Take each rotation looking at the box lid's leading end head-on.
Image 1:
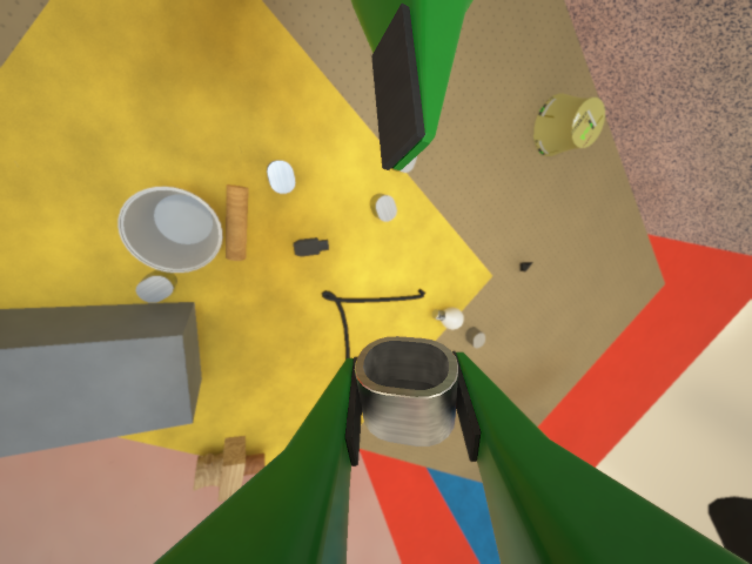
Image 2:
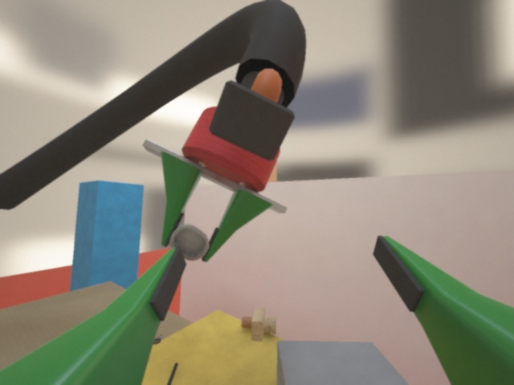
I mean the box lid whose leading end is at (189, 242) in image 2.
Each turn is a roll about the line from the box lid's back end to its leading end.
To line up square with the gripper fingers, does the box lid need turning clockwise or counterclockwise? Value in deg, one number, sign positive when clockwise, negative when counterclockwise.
-12
